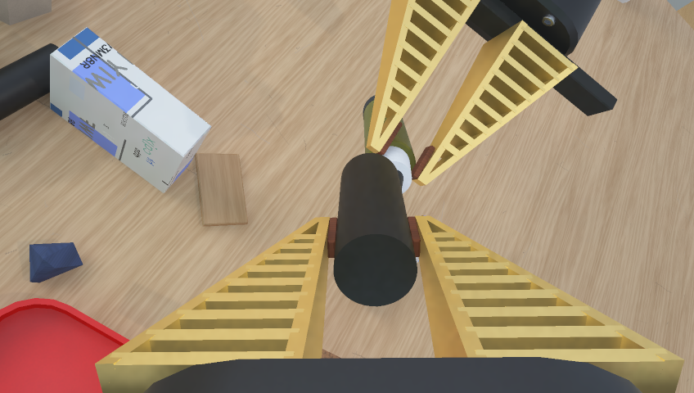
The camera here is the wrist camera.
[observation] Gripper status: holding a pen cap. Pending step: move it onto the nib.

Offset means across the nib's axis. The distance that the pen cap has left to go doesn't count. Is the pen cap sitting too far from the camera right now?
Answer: No

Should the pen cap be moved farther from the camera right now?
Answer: Yes

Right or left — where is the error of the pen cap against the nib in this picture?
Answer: Left

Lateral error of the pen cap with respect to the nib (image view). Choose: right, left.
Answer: Left
